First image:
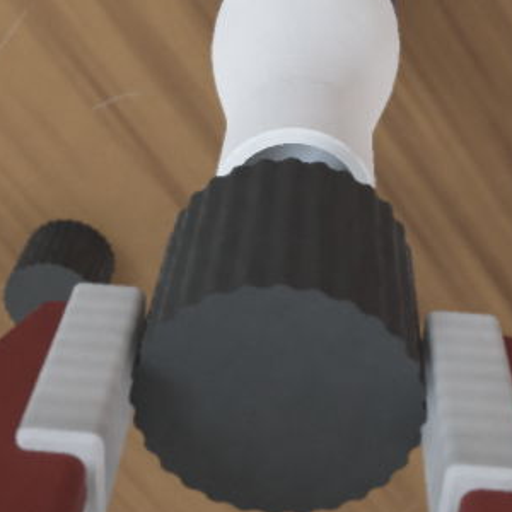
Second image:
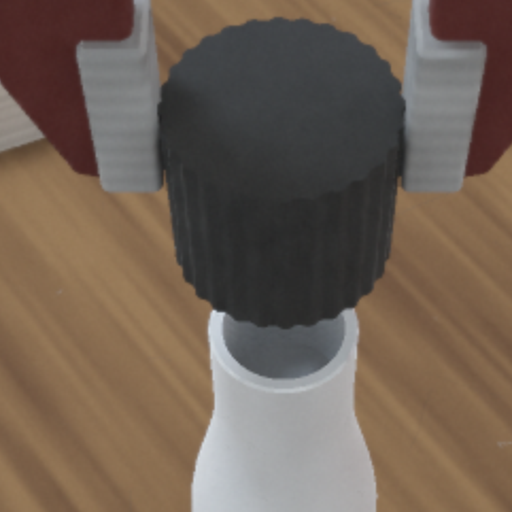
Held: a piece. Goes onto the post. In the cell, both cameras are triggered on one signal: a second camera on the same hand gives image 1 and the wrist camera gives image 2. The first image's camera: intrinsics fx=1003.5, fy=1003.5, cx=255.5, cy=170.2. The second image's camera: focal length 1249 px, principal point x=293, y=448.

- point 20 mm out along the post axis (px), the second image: x=283, y=212
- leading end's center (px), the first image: x=288, y=265
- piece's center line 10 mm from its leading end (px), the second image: x=282, y=174
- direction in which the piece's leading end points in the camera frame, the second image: [0.00, 0.48, 0.88]
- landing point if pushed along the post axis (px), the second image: x=283, y=317
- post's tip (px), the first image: x=294, y=202
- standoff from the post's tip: 14.0 mm
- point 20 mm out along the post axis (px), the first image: x=285, y=317

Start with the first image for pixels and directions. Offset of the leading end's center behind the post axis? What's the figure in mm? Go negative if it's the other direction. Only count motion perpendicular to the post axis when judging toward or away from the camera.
-1.4

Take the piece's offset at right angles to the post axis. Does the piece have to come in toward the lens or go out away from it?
out
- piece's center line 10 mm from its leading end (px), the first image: x=283, y=332
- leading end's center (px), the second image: x=282, y=239
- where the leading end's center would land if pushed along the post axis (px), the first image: x=294, y=190

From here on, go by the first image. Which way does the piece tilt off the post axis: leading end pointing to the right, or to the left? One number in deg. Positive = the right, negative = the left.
0
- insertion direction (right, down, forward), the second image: [0.00, 0.48, 0.88]
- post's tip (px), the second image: x=283, y=327

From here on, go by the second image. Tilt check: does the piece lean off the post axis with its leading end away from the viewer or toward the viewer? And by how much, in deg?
0 deg
